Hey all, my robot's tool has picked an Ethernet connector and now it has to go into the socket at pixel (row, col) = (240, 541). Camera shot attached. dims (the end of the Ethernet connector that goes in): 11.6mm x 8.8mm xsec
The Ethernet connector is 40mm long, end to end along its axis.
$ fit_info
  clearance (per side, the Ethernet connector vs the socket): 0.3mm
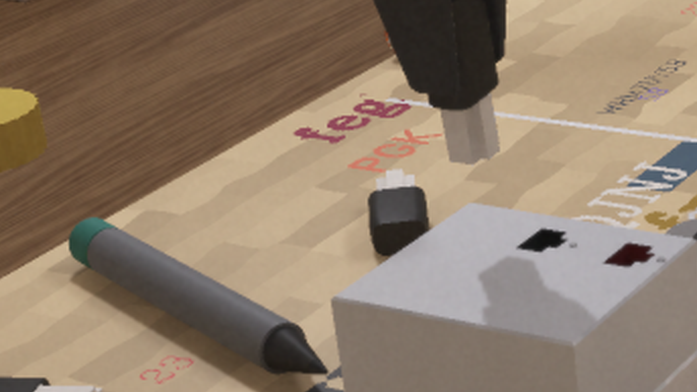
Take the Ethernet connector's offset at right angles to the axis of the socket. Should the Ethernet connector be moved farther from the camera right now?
No

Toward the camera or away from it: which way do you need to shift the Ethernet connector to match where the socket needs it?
Toward

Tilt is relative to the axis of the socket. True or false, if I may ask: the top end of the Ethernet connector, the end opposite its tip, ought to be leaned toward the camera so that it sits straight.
False

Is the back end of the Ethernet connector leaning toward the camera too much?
Yes

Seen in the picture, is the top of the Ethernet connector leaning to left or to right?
left

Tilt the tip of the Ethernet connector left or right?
Left

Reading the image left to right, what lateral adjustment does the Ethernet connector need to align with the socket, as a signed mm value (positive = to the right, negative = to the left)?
+13.4 mm
